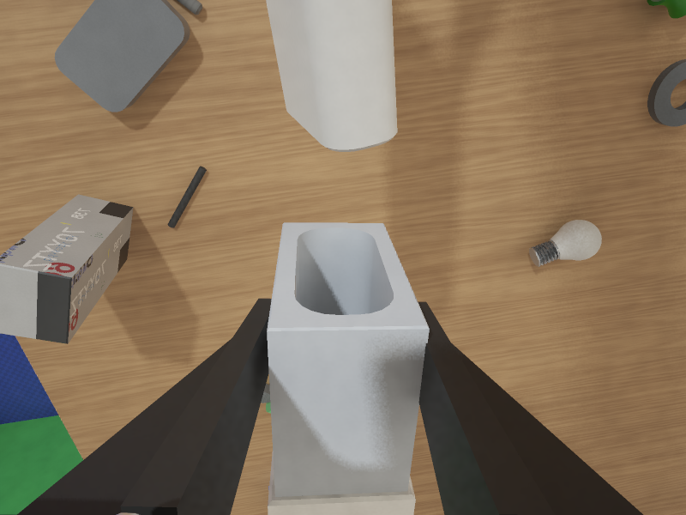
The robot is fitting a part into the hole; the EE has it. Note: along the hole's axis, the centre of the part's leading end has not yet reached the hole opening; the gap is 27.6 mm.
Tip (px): (337, 121)
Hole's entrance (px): (339, 262)
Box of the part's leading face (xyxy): [291, 99, 392, 151]
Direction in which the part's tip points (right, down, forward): [0.11, 0.80, 0.59]
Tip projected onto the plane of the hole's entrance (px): (334, 224)
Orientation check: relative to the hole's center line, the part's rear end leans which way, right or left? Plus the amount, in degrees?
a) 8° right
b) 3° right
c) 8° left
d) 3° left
c
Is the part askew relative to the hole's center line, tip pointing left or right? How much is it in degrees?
Right, 8°
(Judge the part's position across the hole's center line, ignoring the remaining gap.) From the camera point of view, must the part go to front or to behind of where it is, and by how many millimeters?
To front, 24.3 mm
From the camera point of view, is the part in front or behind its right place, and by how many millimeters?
Behind, 24.3 mm
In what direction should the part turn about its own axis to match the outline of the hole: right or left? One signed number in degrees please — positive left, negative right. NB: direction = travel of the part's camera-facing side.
+17
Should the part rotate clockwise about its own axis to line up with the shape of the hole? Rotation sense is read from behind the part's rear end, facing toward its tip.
Yes
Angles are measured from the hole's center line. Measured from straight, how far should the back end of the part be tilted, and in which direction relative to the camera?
11°, away from the camera
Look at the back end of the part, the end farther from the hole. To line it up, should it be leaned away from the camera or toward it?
Away
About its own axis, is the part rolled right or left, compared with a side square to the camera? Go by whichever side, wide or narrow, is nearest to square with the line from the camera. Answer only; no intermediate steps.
Right
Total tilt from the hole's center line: 14°
